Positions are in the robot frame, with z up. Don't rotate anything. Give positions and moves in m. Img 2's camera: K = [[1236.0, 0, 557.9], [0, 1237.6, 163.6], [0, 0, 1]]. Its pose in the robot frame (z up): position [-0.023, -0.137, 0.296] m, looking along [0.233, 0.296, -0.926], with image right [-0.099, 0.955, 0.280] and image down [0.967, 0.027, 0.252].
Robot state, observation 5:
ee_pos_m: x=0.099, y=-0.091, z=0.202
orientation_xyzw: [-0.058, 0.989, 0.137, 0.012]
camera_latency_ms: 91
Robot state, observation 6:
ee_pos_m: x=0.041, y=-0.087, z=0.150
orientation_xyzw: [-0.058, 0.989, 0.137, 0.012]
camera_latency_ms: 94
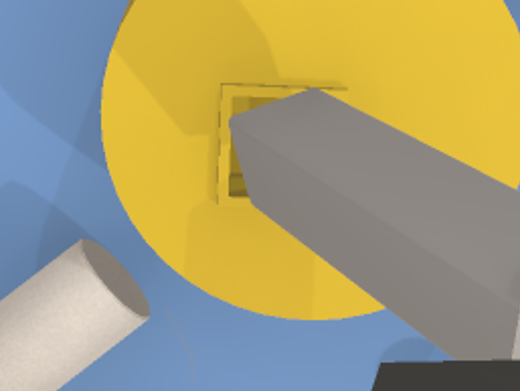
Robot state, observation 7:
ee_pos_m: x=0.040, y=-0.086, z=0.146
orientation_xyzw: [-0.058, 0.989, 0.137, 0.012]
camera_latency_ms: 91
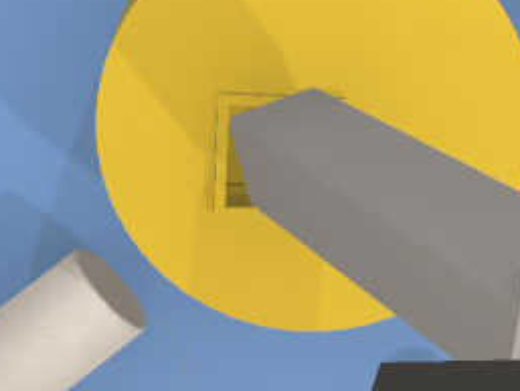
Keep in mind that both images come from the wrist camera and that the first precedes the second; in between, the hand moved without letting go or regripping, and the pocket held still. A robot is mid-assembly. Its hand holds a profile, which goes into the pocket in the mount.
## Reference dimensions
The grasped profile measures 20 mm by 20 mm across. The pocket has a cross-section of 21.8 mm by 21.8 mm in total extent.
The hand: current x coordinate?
0.040

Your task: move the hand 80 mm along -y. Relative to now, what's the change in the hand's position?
x=0.000, y=-0.080, z=0.000

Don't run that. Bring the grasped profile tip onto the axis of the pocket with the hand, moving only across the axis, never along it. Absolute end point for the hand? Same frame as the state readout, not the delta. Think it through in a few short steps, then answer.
Now at x=0.040, y=-0.086, z=0.146
Move by x=0.004, y=0.000, z=0.000
x: 0.040 + 0.004 = 0.044
y: -0.086 + 0.000 = -0.086
z: 0.146 + 0.000 = 0.146
Answer: x=0.044, y=-0.086, z=0.146
